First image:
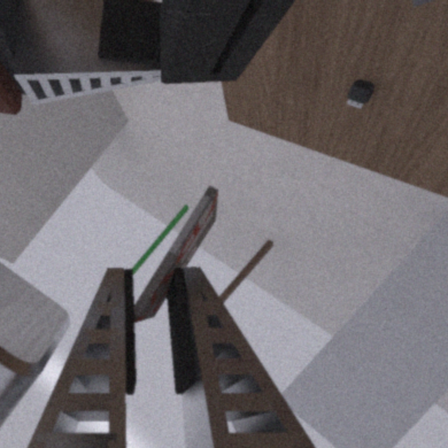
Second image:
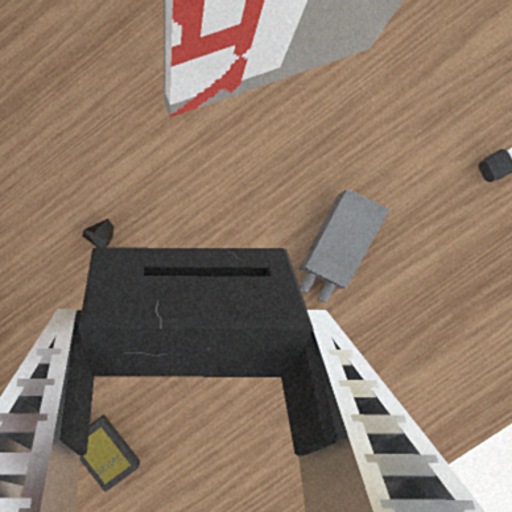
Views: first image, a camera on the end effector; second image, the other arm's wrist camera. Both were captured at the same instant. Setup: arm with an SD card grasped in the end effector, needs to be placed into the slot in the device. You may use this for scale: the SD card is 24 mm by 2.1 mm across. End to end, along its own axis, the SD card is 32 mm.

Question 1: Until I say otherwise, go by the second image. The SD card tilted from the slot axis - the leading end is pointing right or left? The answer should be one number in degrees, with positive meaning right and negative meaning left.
-6
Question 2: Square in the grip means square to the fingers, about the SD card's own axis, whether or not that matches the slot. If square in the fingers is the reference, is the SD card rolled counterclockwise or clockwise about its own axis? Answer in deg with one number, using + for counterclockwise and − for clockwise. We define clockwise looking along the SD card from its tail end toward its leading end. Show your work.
Across its leading end, its midline runs from (166, 110) to (365, 42)
Square in the fingers, that would run from (160, 79) to (373, 73)
So it's rolled about 18° counterclockwise
Answer: +18
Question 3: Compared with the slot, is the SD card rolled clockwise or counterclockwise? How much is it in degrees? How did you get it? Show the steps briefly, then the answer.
Across its leading end, its midline runs from (166, 110) to (365, 42)
Matched to the slot, that would run from (160, 78) to (373, 74)
So it's rolled about 19° counterclockwise
Answer: 19° counterclockwise
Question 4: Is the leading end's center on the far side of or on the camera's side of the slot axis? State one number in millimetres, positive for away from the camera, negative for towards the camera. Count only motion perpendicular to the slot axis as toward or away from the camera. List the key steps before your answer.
The second image: leading end at (266, 76), slot at (206, 270)
The first image: leading end at (213, 204), slot at (232, 43)
Let g be the gap along the axis, d the offset away from the second image's camera, and s the offset to the right in the second image
s ≈ 3.3 mm
In the second image it looks 22.5 mm out along the axis: 0.73 g + 0.69 d - 0.02 s = 22.5
In the first image it looks -3.8 mm across the axis (right is positive): 0.85 d - 0.53 s = -3.8
Solving: g = 33.2 mm, d = -2.4 mm
Answer: -2.4
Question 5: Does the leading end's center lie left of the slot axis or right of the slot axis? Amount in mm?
3.3 mm right
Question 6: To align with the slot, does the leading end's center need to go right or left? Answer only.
Left
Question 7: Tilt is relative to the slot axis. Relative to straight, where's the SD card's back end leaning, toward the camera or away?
It's leaning toward the camera.
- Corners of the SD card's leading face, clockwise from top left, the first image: (209, 184), (219, 189), (216, 219), (209, 216)
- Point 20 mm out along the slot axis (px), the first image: (231, 141)
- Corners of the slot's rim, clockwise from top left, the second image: (143, 265), (268, 266), (270, 275), (143, 274)
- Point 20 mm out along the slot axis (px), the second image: (222, 173)
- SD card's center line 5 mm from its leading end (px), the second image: (280, 37)
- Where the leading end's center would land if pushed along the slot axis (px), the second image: (222, 282)
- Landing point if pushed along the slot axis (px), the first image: (214, 52)
